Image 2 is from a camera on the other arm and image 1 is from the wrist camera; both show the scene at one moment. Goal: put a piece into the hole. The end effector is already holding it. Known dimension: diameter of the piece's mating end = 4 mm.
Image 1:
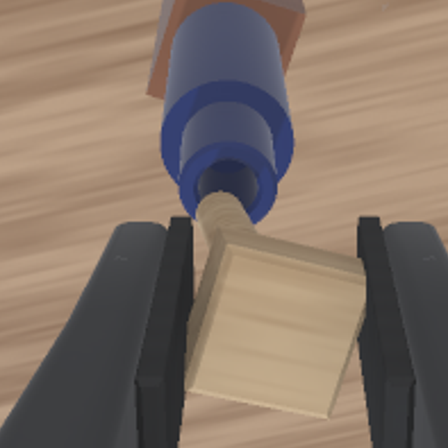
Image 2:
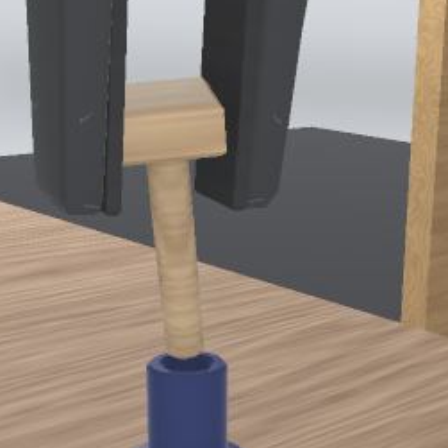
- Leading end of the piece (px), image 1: [219, 213]
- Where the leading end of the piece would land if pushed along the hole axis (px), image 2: [185, 355]
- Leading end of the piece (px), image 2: [185, 351]
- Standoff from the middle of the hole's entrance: 0.5 mm
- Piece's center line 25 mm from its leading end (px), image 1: [275, 324]
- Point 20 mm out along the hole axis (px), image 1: [230, 303]
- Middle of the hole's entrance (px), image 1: [228, 189]
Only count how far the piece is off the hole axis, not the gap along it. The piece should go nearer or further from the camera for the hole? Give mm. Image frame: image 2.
Nearer, 2.1 mm.
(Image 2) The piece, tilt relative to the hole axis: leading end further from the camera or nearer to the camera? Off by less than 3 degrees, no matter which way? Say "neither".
Further
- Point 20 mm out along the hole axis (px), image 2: [185, 166]
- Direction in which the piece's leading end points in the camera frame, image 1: [-0.19, -0.28, 0.94]
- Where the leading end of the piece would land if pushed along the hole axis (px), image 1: [219, 211]
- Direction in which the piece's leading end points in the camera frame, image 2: [0.02, 0.87, 0.49]
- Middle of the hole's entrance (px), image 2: [187, 362]
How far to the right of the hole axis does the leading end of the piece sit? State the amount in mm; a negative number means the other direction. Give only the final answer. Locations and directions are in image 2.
-0.2
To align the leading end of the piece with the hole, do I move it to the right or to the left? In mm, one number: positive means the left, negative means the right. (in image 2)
-0.2
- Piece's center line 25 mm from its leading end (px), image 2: [163, 116]
